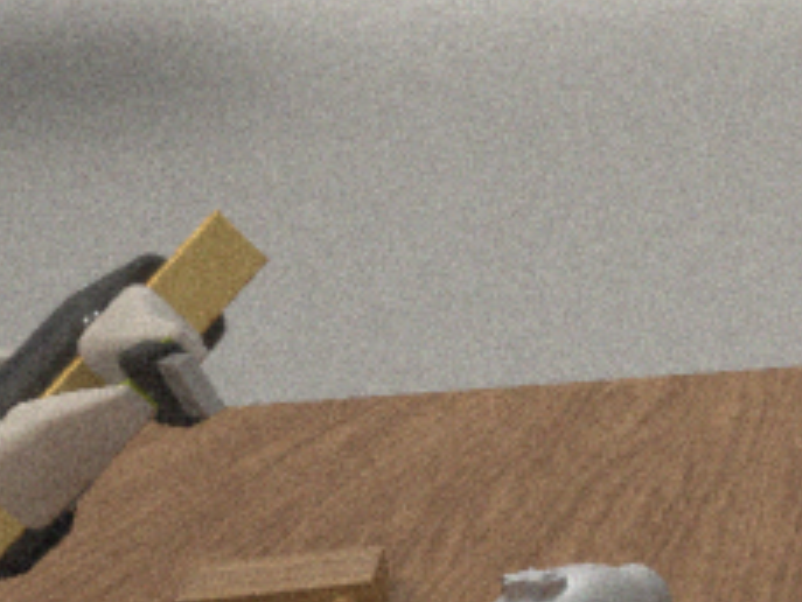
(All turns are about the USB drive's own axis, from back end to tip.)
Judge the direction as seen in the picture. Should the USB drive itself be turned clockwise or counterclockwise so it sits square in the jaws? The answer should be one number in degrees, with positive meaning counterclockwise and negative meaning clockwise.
+16

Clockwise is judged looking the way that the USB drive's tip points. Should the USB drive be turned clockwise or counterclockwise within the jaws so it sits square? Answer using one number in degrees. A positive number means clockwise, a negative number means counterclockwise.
+16

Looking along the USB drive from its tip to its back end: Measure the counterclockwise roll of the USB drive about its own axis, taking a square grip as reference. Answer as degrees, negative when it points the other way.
-16
